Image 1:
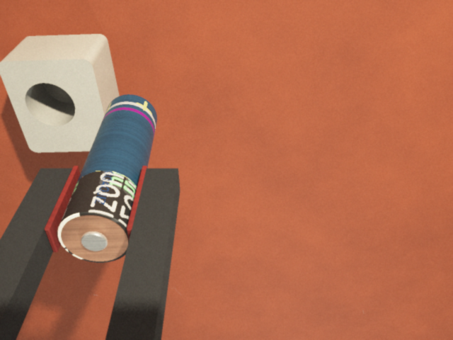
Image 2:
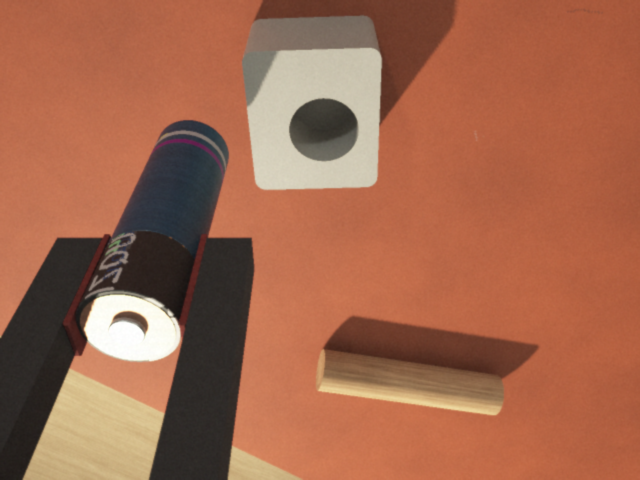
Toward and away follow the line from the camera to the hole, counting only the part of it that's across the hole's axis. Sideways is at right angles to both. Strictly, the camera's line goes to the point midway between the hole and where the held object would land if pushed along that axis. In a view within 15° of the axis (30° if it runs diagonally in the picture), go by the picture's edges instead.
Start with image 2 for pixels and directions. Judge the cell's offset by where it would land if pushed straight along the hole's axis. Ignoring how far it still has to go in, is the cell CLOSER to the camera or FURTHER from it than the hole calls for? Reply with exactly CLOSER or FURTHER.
FURTHER
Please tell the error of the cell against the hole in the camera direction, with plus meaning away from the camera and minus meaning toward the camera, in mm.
+8.4 mm
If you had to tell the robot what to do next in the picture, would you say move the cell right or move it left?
I'd say move it right.
